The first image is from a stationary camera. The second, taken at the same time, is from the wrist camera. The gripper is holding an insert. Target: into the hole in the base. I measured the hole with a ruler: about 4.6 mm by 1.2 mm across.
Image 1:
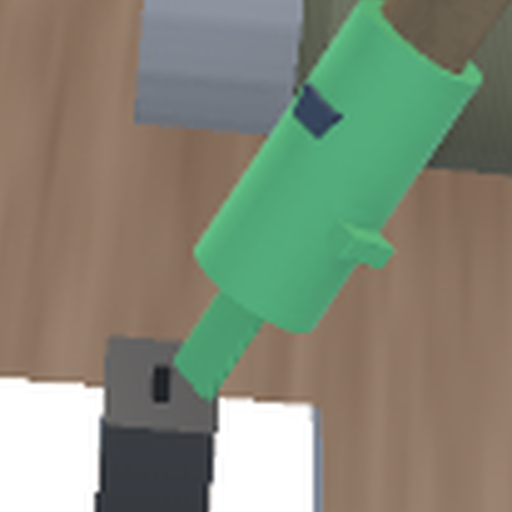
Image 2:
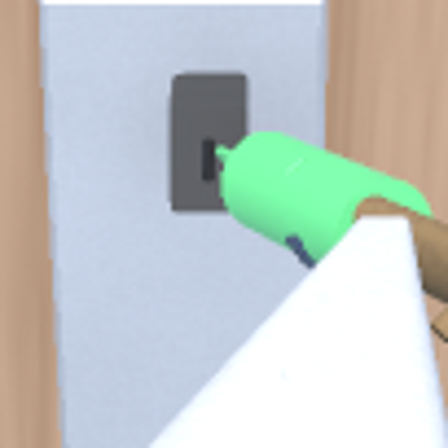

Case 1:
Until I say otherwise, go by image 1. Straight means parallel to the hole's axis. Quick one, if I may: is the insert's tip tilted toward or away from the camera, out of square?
Toward

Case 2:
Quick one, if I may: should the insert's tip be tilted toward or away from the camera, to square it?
Away

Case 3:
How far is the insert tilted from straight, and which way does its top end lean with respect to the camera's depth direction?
11 degrees, top end away from the camera

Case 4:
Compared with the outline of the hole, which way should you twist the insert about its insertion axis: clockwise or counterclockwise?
Twist it clockwise.

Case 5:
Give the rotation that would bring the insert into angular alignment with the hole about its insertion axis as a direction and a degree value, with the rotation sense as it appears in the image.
clockwise 34 deg

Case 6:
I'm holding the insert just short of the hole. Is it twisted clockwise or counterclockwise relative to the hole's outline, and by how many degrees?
Counterclockwise, 34 degrees.

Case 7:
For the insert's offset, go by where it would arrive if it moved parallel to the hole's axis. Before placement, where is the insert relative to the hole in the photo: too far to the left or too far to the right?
It's too far to the right.

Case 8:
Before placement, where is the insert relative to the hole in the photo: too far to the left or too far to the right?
It's too far to the right.

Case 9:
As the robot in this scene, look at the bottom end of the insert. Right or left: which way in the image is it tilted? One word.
left

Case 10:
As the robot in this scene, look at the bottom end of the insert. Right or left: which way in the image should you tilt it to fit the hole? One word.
right

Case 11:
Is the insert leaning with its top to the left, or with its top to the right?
Top to the right
